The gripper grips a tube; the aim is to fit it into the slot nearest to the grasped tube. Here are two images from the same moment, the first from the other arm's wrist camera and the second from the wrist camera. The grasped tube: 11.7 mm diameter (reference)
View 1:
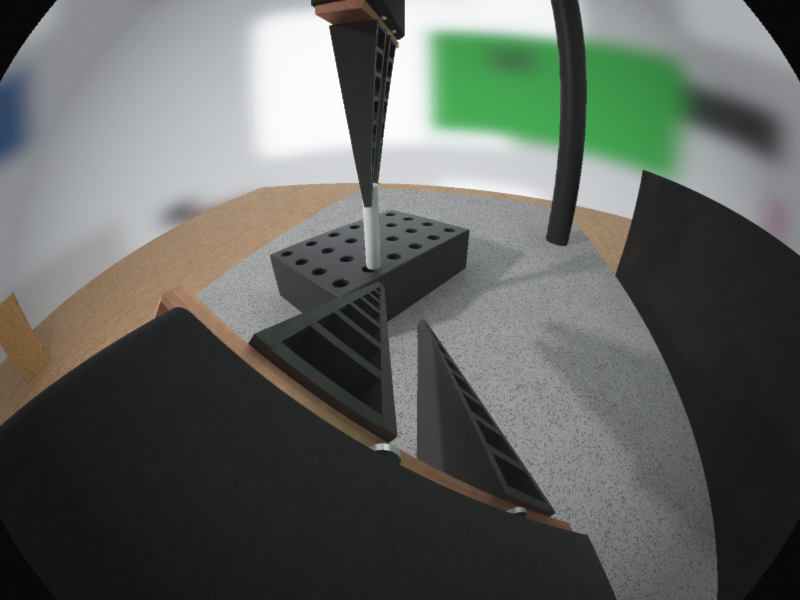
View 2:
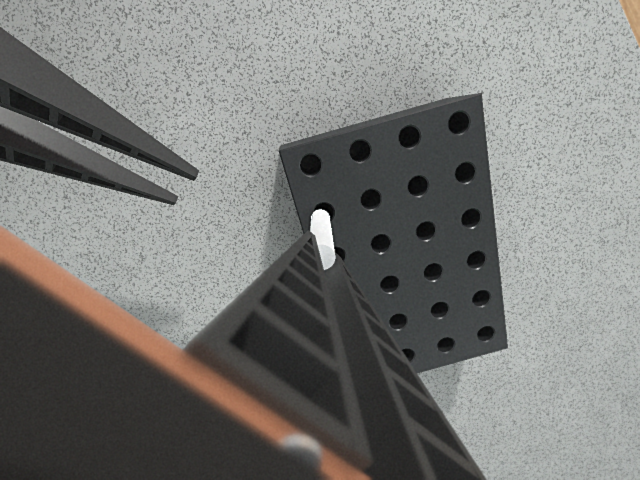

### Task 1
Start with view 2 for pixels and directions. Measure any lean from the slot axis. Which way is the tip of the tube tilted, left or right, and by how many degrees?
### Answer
Right, 3.7 degrees

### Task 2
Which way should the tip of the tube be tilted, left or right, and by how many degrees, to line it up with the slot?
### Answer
Left, 3.7 degrees

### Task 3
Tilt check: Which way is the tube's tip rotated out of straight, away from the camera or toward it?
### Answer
The tip is rotated 2.3° away from the camera.

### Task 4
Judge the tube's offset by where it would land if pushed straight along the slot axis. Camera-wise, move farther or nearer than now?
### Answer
Nearer

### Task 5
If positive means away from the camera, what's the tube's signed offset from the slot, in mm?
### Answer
+1.9 mm

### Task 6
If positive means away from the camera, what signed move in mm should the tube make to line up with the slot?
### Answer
-1.9 mm

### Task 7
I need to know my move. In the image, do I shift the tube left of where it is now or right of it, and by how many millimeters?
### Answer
Right of it, 3.2 mm

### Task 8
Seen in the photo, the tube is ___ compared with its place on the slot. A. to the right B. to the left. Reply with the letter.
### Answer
B
